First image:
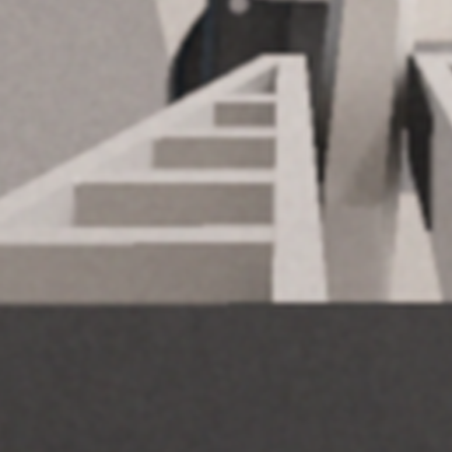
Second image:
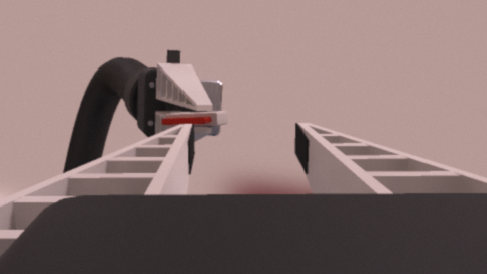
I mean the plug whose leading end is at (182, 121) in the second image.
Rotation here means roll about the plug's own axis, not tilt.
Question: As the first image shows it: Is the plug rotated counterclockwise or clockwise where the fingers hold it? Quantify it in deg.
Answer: clockwise, 7°
